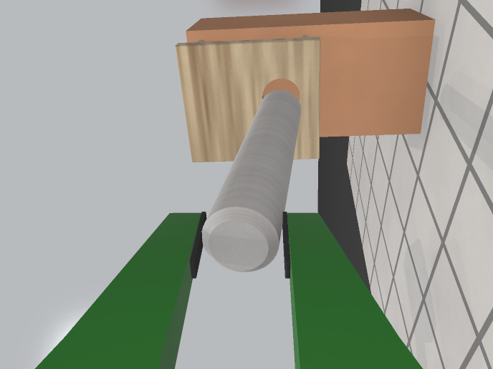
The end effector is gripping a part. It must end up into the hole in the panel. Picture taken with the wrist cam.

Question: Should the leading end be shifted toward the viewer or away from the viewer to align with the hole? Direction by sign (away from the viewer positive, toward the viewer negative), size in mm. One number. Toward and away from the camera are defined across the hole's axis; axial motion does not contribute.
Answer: 2
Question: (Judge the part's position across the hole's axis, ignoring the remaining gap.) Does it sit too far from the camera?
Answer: No.
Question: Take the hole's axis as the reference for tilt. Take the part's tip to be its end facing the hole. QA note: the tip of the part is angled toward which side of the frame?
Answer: Right
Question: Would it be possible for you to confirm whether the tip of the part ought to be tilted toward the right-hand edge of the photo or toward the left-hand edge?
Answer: It ought to be tilted toward the left-hand edge.
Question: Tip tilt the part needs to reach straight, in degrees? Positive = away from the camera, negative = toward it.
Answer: -2°
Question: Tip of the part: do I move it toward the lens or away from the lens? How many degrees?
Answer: Toward the lens, 2°
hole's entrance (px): (281, 97)
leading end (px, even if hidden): (280, 108)
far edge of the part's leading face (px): (280, 123)
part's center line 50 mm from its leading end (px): (265, 159)
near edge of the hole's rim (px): (281, 78)
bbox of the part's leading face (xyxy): [265, 93, 296, 123]
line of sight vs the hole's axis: 17 degrees
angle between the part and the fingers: 7 degrees
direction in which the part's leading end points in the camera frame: [0.12, -0.44, 0.89]
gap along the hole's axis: 21 mm
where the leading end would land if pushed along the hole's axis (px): (281, 93)
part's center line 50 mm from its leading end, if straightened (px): (280, 164)
